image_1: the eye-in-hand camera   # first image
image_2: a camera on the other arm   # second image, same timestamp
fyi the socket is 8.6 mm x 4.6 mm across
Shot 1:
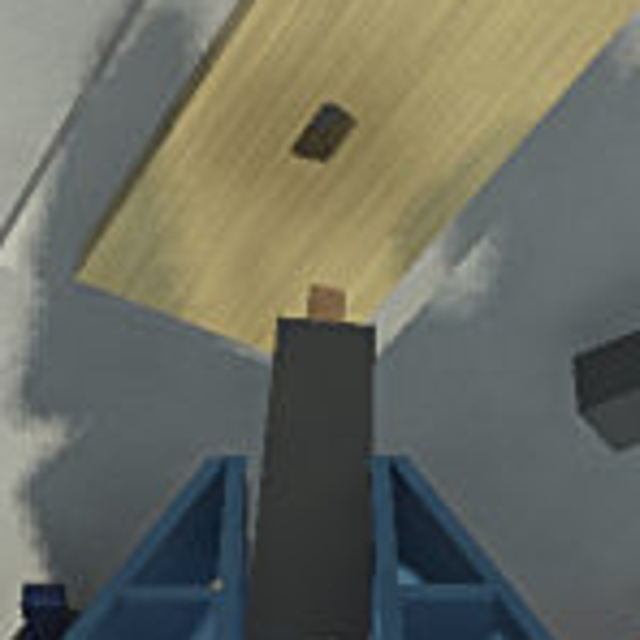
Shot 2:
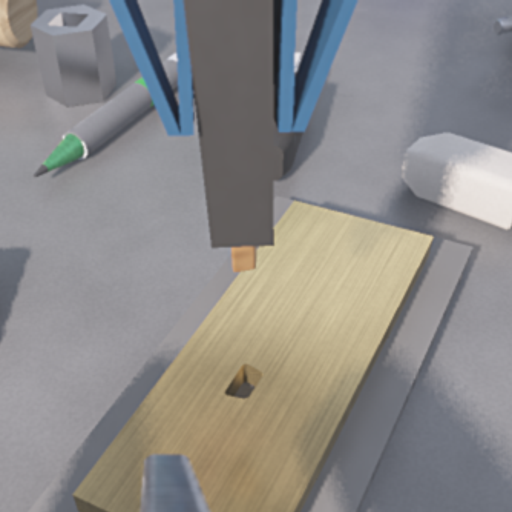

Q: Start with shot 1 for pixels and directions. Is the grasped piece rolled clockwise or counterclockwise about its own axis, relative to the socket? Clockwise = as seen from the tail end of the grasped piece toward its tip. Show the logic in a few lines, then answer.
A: Across its tip, its midline runs from x=306, y=309 to x=343, y=312
Matched to the socket, that would run from x=309, y=303 to x=341, y=317
So it's rolled about 25° counterclockwise
Answer: Counterclockwise

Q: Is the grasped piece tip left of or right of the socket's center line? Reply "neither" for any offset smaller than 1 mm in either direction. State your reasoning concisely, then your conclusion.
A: Tip at x=325, y=310, socket at x=324, y=134
Gap along the axis ≈ 27.7 mm
Pushed straight in, it lands at x=327, y=122
Its miss has a component of 2.5 px right
Scale that way ≈ 9.3 px/mm
Offset = 2.5 / 9.3 = 0.3 mm
Answer: neither
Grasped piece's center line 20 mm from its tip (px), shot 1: x=314, y=473
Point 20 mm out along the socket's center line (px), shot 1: x=323, y=266
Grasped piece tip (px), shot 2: x=244, y=257
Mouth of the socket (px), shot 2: x=244, y=382
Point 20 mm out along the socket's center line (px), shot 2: x=244, y=301
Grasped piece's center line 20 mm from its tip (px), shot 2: x=238, y=141
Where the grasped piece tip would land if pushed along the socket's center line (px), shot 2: x=245, y=375
